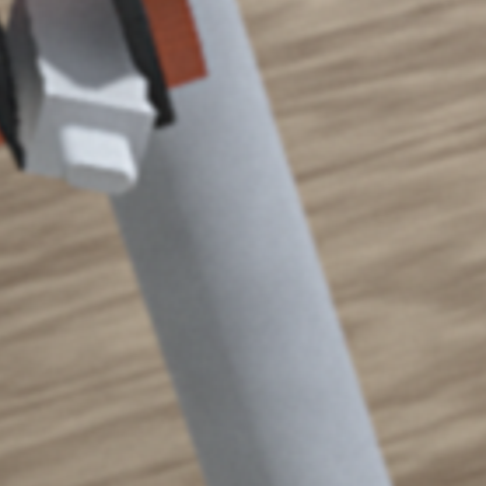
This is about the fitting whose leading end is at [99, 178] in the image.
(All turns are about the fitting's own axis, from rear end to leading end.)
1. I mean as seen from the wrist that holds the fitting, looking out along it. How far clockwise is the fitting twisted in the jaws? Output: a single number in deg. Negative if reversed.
-31
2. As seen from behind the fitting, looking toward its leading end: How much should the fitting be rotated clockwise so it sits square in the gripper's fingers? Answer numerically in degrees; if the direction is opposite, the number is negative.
+31
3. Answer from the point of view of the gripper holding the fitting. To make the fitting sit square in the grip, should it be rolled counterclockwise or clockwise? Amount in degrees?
31° clockwise
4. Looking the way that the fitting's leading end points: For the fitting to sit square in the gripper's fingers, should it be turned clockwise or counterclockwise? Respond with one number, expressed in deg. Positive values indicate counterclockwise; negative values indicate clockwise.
-31
